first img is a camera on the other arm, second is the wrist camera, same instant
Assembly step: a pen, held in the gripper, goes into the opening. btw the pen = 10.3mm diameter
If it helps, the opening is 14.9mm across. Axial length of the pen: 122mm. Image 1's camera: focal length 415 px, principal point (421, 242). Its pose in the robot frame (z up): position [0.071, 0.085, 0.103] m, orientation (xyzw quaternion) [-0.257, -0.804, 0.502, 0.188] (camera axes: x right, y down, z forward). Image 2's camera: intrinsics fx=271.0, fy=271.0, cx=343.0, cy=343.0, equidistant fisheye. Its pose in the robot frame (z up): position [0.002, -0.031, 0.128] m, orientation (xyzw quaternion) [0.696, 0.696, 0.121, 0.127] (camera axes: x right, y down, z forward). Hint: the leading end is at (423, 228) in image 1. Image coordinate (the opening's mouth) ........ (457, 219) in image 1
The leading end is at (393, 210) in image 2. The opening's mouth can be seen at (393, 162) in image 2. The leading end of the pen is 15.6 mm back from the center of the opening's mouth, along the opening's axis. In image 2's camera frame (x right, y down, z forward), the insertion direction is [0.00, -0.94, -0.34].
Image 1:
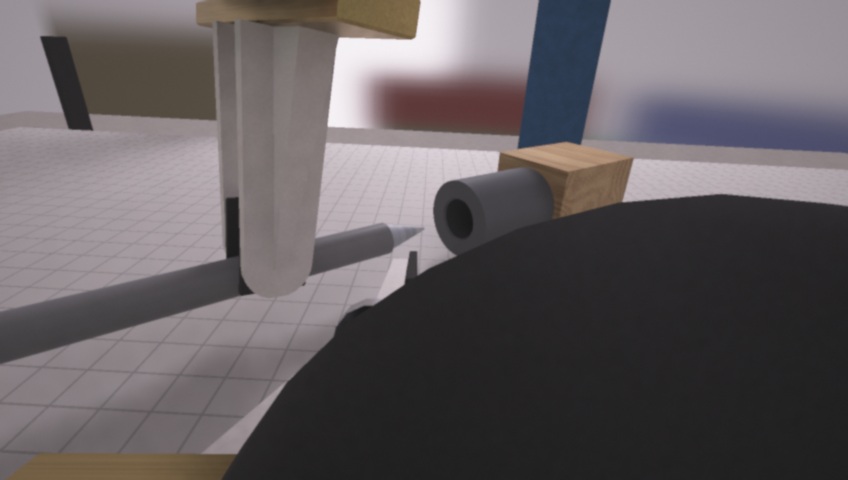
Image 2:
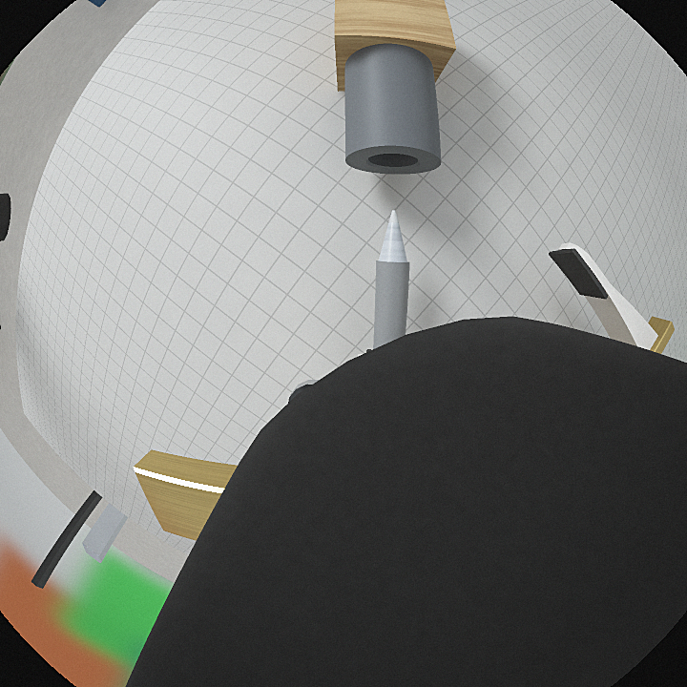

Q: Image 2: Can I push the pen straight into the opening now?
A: Yes. It's lined up and straight, so push it straight in.
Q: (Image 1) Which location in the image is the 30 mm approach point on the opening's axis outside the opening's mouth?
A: (388, 237)
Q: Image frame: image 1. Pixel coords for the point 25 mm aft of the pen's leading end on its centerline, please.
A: (359, 244)
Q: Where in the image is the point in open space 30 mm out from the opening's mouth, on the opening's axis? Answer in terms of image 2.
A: (392, 257)
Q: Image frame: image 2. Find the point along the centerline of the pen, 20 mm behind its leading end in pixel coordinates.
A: (392, 275)
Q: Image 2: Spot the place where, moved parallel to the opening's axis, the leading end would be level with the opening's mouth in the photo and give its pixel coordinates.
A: (393, 162)
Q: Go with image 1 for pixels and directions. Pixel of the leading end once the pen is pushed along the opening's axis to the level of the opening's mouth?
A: (457, 219)
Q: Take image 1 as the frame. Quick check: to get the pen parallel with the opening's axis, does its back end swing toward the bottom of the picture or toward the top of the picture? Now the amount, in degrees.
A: 0 deg
